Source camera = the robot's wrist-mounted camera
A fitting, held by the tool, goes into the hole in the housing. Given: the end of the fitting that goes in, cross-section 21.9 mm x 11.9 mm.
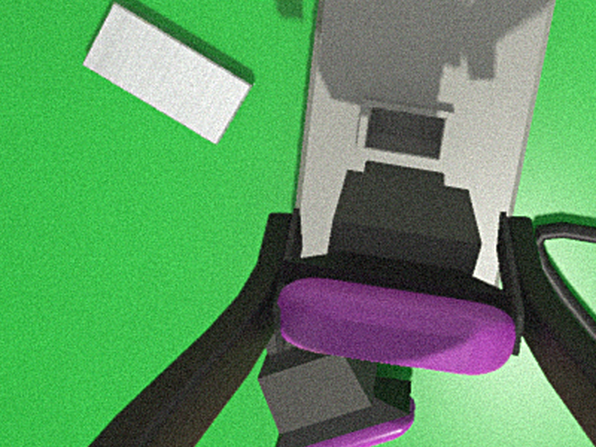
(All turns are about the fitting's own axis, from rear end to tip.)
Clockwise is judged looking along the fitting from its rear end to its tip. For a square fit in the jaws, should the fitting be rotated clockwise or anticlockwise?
Anticlockwise

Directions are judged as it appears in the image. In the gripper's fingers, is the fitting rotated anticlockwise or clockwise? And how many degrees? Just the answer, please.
Clockwise, 10 deg

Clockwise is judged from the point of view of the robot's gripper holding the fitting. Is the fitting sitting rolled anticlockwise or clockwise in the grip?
Clockwise
